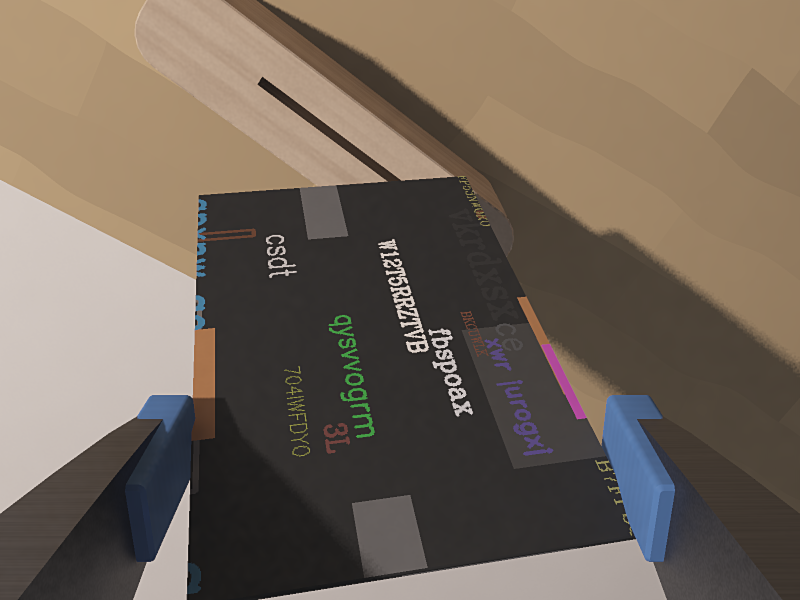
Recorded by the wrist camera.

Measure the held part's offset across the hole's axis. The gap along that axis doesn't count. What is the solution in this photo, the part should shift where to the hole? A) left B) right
B
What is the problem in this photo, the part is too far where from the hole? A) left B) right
A
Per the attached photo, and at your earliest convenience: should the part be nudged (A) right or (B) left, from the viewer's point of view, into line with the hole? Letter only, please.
A
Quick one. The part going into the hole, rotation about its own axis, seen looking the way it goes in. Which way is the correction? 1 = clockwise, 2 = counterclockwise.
1
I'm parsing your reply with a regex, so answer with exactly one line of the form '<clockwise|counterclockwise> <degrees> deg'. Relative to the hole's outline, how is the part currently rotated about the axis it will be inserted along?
counterclockwise 37 deg
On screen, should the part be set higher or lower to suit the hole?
higher
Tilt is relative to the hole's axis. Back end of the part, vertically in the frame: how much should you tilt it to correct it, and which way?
18°, up
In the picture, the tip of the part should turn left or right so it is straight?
right
